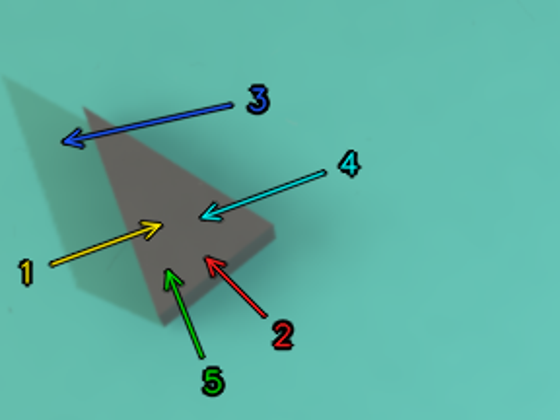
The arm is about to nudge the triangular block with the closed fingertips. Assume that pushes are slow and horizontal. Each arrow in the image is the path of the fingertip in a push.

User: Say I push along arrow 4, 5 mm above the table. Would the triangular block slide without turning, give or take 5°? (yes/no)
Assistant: no
